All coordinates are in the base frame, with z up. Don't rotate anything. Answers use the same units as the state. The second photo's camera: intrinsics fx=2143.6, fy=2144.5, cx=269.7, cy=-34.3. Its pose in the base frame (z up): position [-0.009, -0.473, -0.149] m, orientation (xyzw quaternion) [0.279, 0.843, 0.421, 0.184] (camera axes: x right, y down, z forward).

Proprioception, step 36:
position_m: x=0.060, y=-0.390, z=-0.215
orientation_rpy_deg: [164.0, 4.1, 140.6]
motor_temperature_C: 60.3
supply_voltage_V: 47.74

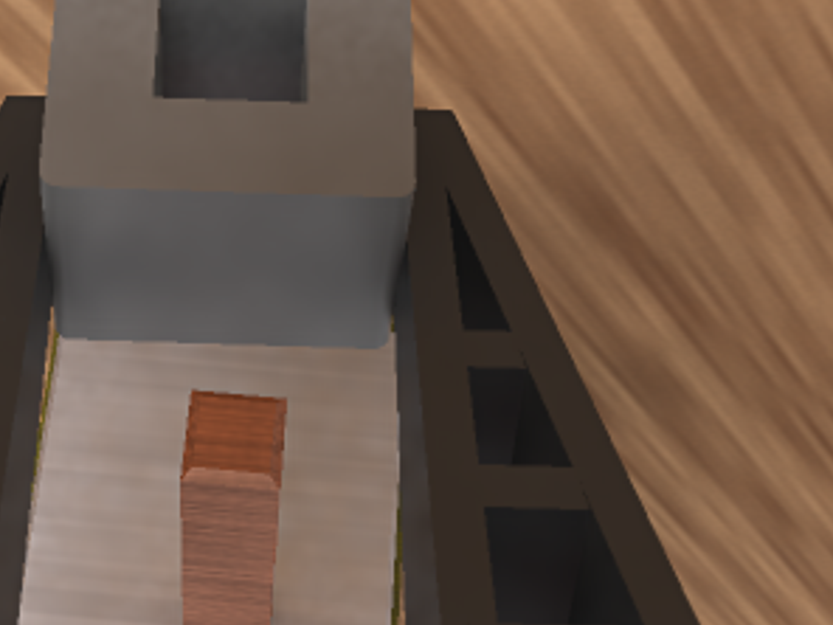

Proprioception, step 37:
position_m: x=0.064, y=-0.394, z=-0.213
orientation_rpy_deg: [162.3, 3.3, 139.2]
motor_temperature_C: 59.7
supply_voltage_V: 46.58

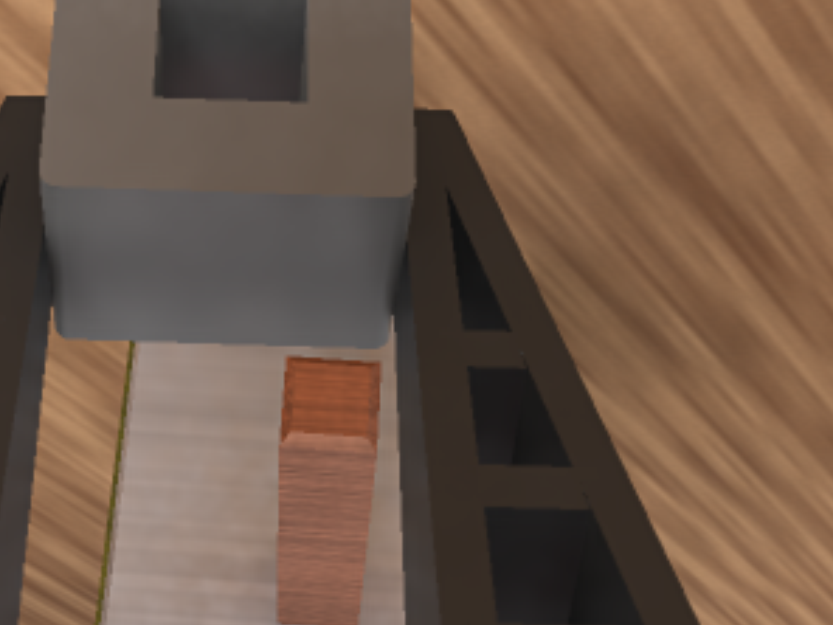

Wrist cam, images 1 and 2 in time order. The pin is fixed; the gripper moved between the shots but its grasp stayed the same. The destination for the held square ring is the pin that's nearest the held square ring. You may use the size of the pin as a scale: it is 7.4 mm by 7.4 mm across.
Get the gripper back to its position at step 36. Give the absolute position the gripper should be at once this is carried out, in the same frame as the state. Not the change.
x=0.060, y=-0.390, z=-0.215
